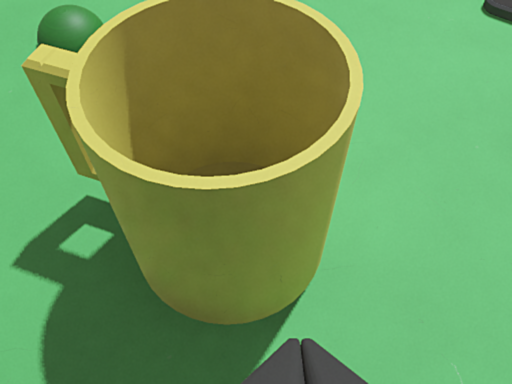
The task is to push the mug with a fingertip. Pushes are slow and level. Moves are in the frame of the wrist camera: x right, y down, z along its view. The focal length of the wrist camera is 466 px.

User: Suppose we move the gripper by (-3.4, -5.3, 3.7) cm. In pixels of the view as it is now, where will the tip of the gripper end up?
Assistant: (187, 157)

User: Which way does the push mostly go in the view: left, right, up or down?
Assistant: up

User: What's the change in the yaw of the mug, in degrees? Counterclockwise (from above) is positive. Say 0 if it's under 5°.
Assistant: -13

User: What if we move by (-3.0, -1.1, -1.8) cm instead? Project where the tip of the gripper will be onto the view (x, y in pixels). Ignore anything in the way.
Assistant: (165, 333)

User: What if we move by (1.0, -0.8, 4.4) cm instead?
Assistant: (316, 289)
